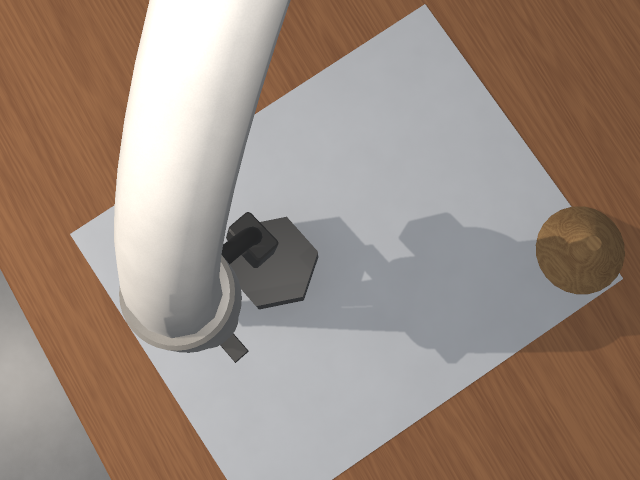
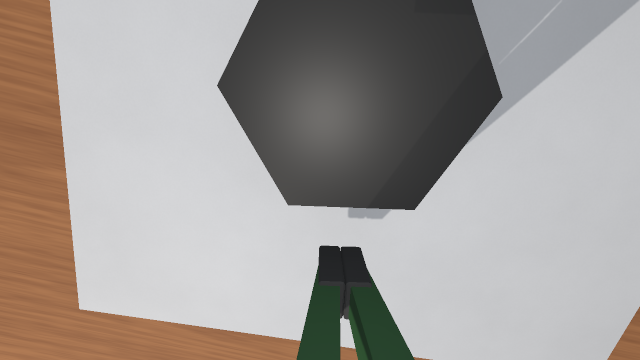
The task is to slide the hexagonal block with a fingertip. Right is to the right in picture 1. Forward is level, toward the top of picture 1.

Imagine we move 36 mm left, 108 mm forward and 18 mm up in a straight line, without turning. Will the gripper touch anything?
No.
